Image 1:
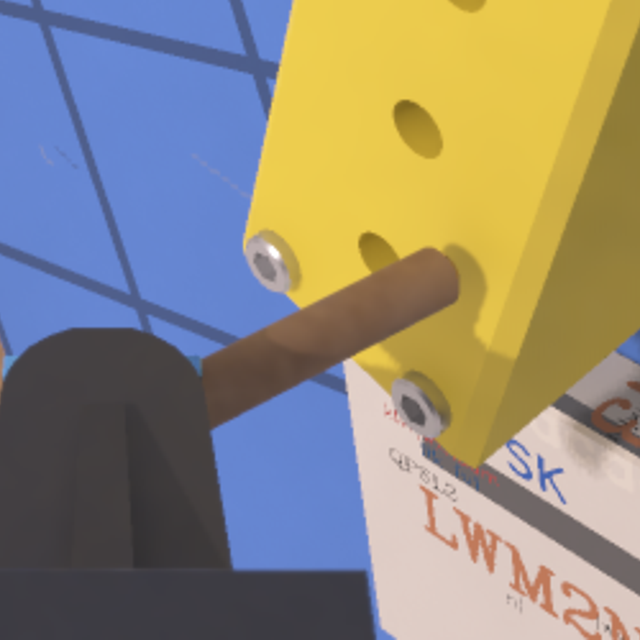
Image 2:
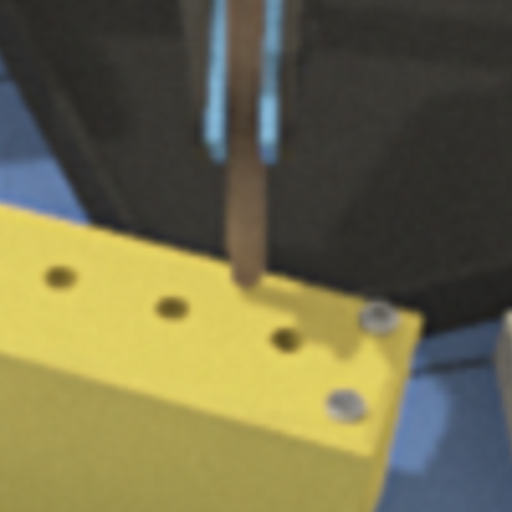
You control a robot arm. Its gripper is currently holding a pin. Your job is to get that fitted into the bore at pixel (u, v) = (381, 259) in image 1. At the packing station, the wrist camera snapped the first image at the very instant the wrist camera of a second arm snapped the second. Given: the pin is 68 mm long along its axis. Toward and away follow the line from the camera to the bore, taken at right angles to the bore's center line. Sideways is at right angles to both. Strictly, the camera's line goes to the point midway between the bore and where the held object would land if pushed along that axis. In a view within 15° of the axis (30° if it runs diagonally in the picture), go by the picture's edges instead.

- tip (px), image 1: (446, 271)
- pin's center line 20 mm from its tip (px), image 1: (244, 374)
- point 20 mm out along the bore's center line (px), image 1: (207, 390)
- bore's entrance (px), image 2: (287, 339)
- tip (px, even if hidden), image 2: (246, 279)
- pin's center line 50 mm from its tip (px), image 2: (244, 12)
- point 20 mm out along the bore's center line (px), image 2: (304, 234)
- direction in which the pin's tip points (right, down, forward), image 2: [0.09, 0.54, 0.84]
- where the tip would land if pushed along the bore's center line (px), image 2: (244, 291)
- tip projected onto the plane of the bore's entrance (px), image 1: (465, 256)

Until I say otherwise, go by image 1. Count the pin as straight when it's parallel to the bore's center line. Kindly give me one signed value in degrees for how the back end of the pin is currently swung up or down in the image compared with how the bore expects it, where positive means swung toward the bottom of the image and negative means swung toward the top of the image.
-9°

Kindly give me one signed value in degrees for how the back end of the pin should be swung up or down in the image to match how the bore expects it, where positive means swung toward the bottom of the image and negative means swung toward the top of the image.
+9°

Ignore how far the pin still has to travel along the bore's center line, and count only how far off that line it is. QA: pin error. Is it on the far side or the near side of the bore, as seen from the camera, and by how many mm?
Near side, 10.6 mm

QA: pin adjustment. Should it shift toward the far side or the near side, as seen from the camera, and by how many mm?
Far side, 10.6 mm
